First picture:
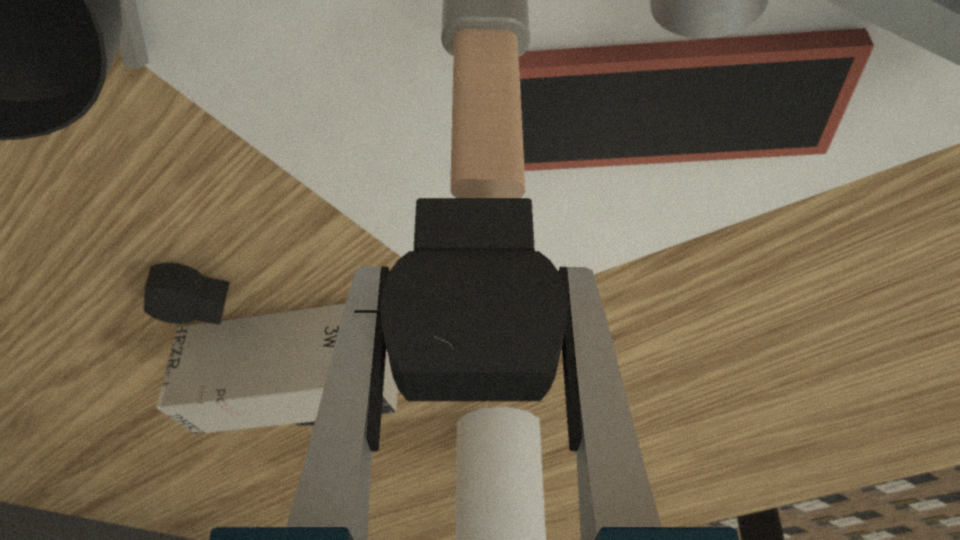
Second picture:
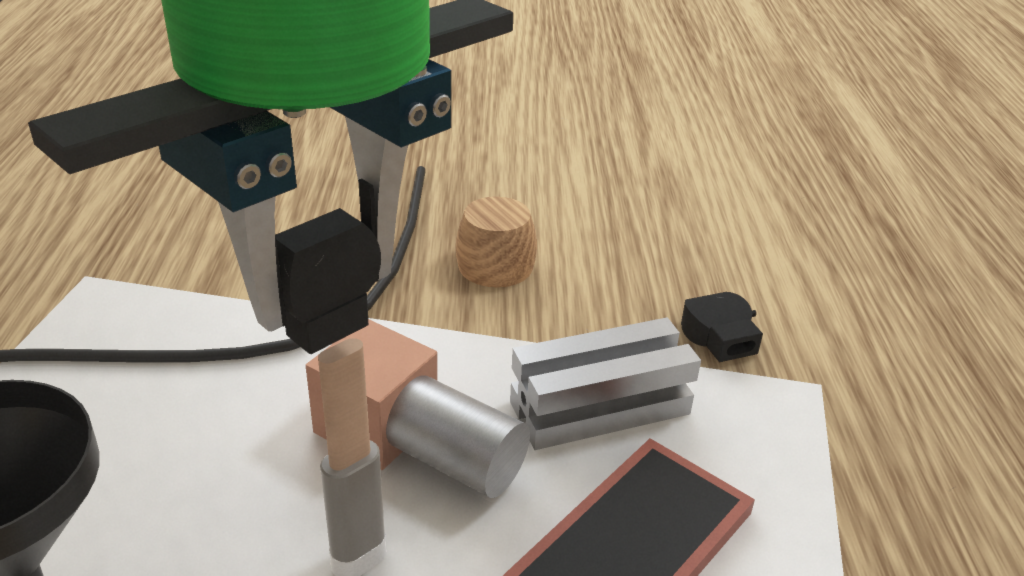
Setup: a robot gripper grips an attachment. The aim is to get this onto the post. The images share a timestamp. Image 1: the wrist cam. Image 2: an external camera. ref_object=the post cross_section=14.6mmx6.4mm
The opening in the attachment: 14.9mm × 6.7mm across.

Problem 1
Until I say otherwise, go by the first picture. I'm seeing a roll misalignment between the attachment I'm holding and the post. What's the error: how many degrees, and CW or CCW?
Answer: 2° CCW
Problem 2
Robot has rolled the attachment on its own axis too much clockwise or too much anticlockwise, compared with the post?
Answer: anticlockwise
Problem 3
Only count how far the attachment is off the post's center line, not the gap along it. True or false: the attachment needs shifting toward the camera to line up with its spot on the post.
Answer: False
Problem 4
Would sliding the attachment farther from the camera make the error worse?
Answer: No
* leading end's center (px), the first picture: (474, 218)
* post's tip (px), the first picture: (487, 190)
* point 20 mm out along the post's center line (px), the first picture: (489, 275)
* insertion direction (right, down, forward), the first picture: [0.00, -0.83, 0.56]
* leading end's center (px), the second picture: (327, 330)
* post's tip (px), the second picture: (340, 350)
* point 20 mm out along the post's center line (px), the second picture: (335, 296)
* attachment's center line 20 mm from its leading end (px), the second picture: (322, 273)
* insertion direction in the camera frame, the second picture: [-0.04, 0.81, 0.58]
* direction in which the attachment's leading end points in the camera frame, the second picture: [-0.04, 0.81, 0.58]
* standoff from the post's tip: 8.2 mm
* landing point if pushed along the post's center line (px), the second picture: (330, 351)
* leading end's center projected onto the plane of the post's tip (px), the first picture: (474, 184)
